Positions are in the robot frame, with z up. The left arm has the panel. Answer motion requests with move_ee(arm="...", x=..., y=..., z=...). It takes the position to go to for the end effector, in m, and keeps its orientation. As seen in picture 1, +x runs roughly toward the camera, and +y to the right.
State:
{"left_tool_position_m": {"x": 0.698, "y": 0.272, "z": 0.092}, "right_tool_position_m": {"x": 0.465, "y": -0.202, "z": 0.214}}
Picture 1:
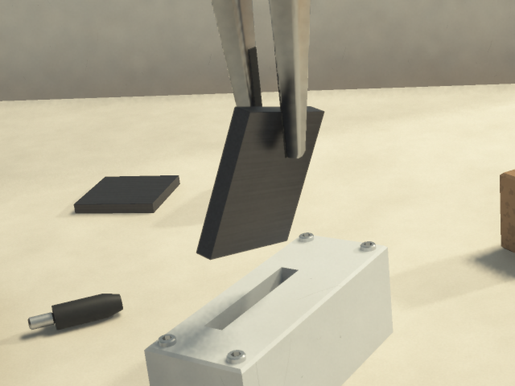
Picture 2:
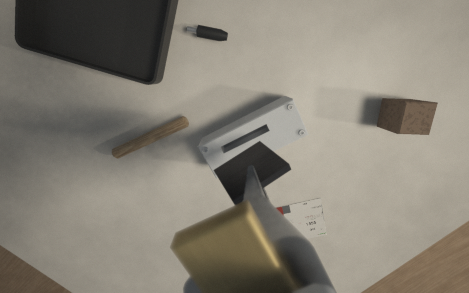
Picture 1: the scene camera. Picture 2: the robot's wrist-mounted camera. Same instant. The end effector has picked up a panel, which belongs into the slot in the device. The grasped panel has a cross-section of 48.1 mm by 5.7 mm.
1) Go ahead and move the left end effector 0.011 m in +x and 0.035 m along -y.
move_ee(arm="left", x=0.709, y=0.237, z=0.092)

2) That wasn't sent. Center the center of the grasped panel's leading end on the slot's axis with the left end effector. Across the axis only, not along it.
move_ee(arm="left", x=0.686, y=0.274, z=0.092)
